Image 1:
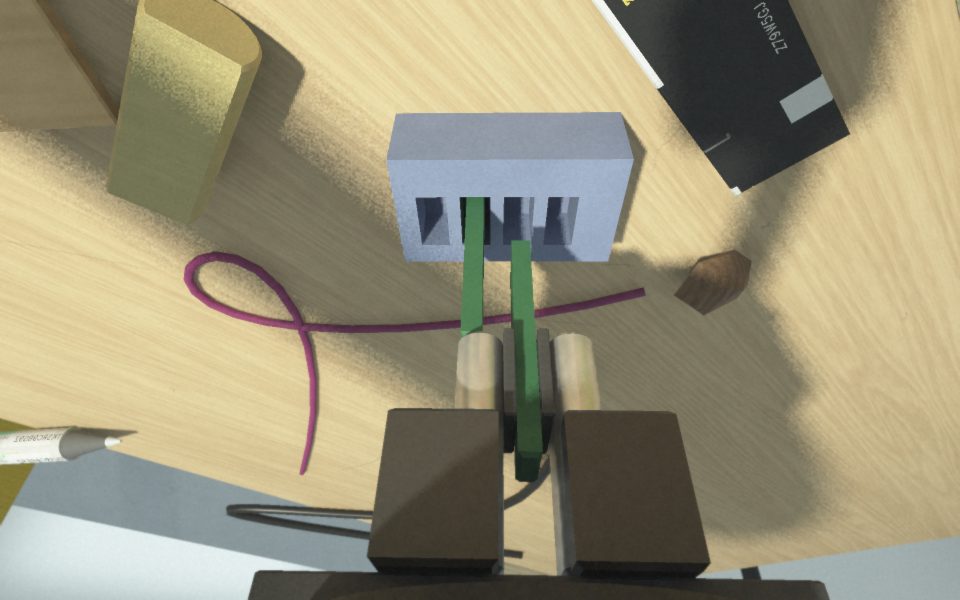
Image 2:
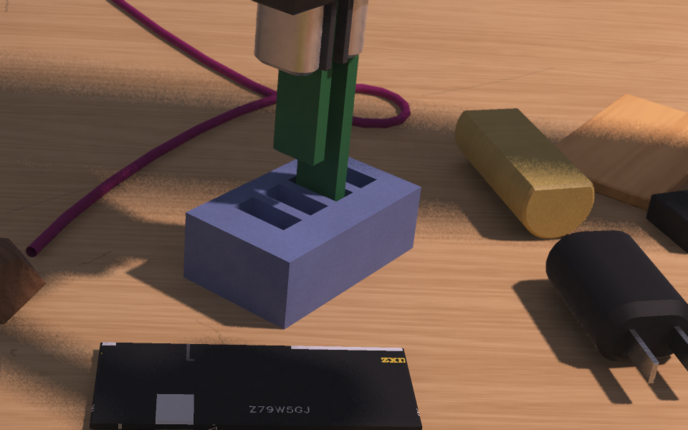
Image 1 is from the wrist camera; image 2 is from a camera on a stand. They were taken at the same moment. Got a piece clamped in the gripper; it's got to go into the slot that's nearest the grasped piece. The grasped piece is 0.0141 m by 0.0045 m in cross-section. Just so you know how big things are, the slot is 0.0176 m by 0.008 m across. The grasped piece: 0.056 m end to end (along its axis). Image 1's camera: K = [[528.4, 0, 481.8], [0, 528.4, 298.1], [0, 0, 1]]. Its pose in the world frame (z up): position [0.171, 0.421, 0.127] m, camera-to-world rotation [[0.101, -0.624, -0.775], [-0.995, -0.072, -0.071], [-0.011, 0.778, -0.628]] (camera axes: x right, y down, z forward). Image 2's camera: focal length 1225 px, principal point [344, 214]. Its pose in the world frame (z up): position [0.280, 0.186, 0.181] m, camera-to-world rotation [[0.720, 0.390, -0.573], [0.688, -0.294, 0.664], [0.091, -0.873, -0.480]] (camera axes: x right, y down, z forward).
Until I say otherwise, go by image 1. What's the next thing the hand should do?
It's lined up and straight, so push it straight in.
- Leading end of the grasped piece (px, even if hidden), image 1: [519, 257]
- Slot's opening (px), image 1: [517, 222]
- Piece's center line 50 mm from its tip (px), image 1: [527, 442]
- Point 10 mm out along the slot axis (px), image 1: [519, 248]
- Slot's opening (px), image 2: [294, 199]
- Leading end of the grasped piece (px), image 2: [298, 157]
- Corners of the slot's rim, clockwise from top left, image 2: [261, 193], [279, 184], [328, 205], [310, 215]
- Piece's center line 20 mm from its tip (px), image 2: [303, 89]
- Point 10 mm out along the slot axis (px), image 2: [297, 167]
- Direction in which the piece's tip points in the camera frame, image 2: [-0.09, 0.87, 0.48]
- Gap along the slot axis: 13 mm
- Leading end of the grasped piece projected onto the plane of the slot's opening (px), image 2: [294, 199]
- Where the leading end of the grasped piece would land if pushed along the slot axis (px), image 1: [517, 222]
